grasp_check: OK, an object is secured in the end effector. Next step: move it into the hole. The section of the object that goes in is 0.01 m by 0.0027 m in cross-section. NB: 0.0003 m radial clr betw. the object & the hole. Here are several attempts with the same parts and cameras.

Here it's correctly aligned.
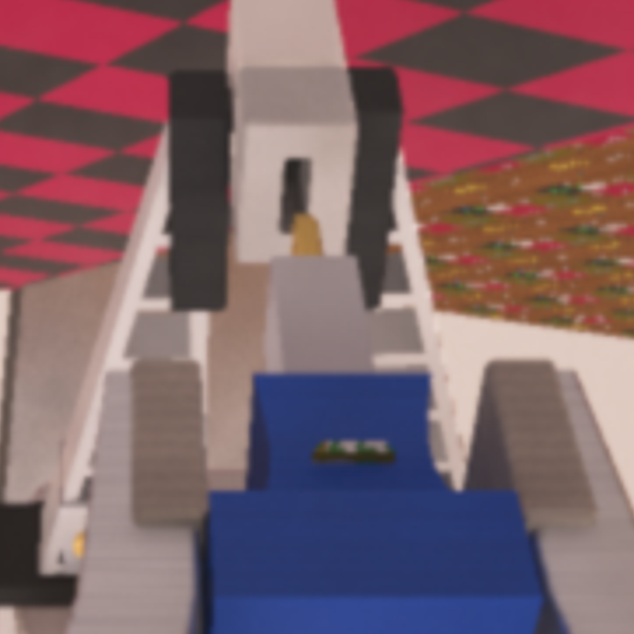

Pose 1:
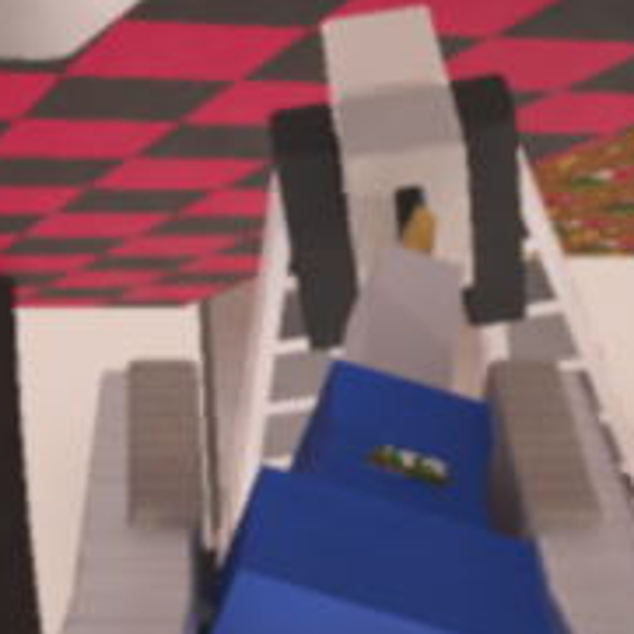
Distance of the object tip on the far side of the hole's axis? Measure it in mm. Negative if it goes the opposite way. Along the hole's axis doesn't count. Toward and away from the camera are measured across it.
0.1

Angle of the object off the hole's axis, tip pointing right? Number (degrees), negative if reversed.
13
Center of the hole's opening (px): (412, 225)

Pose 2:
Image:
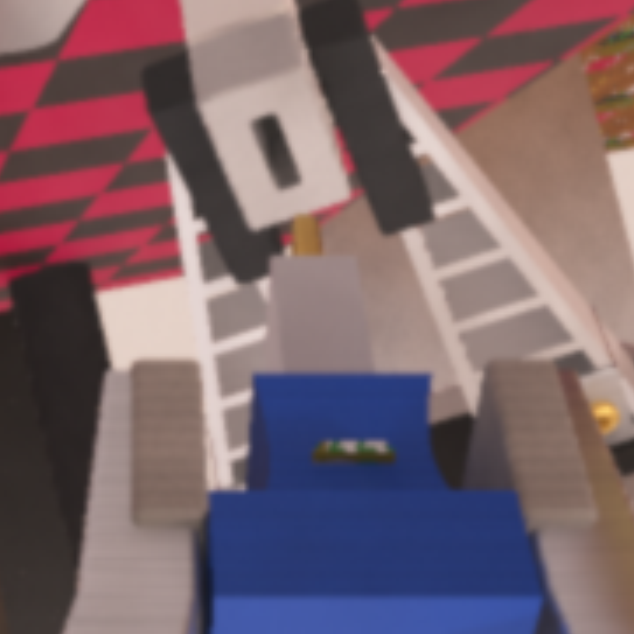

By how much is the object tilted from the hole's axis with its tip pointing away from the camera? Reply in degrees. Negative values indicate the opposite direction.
1

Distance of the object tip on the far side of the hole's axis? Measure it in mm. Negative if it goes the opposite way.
3.6

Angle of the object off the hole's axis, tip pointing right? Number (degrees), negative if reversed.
3
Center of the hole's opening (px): (276, 152)

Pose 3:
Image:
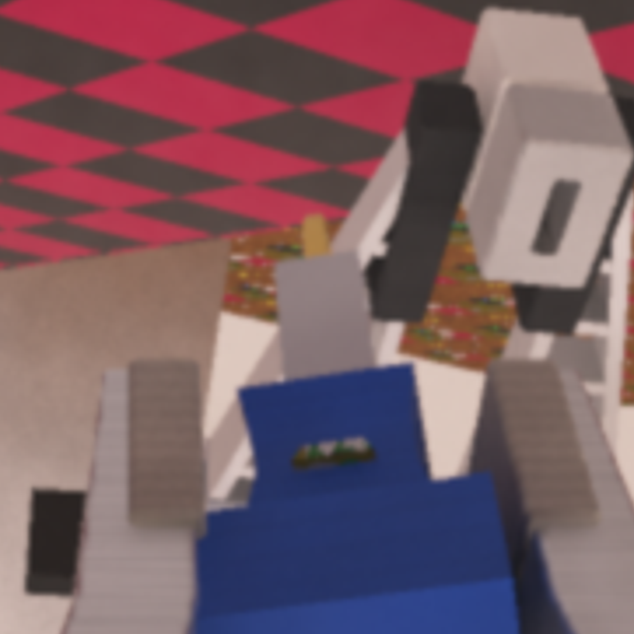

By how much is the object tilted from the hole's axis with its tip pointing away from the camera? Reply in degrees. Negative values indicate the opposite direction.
0

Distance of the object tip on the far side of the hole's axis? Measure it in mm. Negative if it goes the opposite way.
-9.7

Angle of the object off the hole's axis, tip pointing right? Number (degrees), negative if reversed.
1
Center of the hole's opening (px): (555, 218)

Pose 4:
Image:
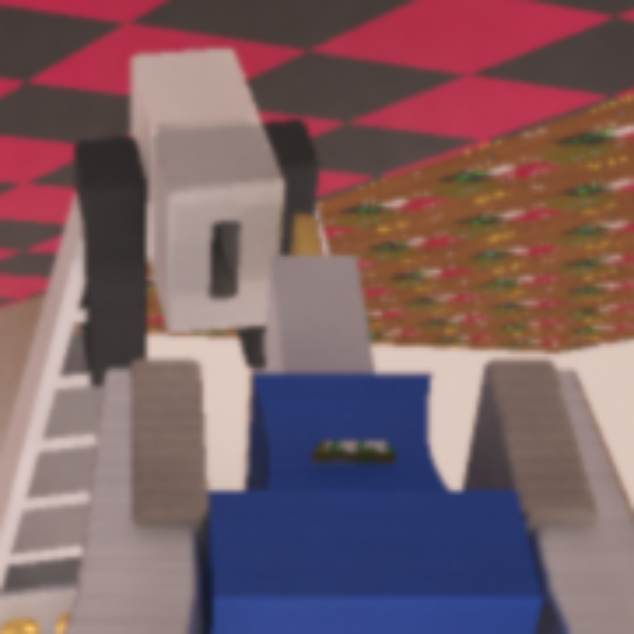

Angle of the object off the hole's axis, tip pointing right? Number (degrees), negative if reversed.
8
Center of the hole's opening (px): (224, 260)

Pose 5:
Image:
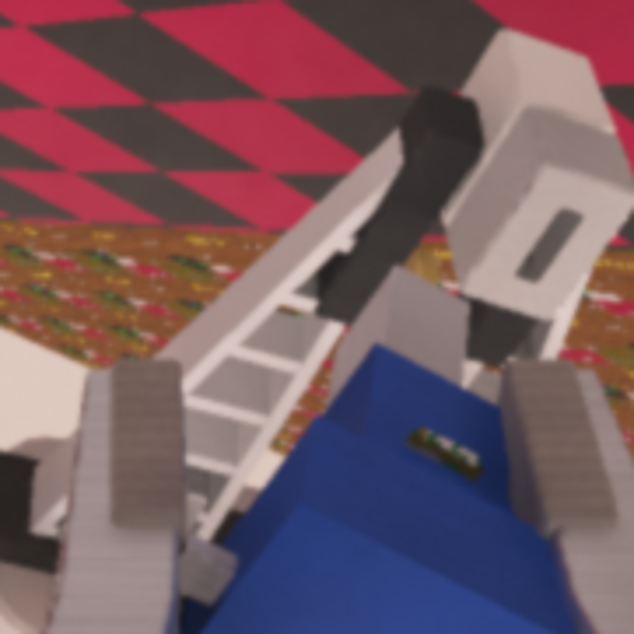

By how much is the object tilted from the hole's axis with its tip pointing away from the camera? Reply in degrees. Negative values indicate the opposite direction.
10

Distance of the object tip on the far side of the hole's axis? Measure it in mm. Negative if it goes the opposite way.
-5.8

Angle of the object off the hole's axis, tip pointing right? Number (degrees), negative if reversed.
10
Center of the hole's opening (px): (548, 246)

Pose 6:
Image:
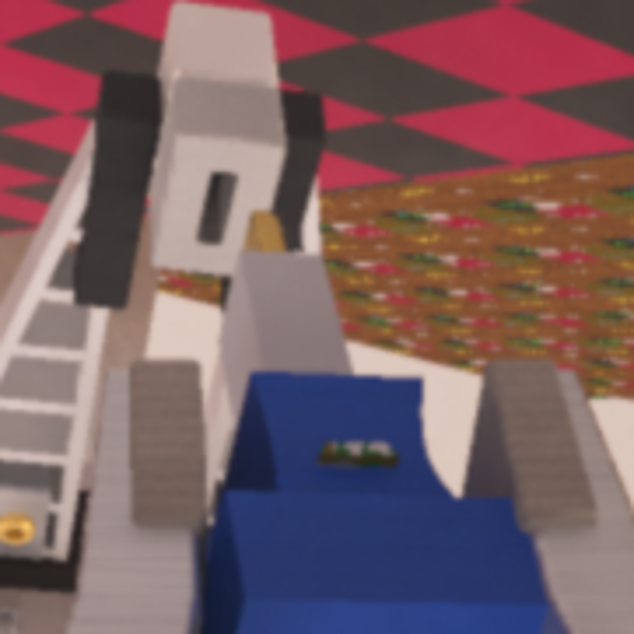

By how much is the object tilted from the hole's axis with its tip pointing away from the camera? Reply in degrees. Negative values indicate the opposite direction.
-1

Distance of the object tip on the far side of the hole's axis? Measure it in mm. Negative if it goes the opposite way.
-4.2

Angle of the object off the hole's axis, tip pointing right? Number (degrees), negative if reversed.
-5
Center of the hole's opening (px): (216, 208)

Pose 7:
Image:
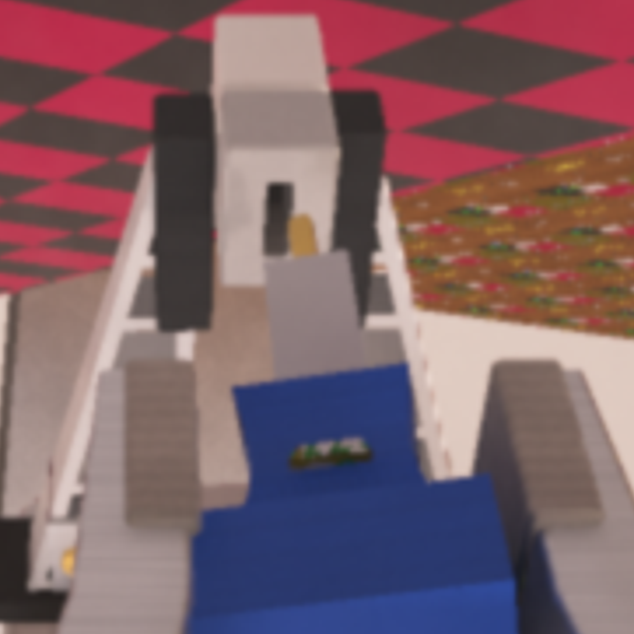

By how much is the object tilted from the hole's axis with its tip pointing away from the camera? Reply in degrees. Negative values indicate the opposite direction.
0

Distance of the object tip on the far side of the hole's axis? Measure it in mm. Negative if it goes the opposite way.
-2.3

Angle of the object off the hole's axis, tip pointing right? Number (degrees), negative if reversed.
0
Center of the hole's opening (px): (278, 220)
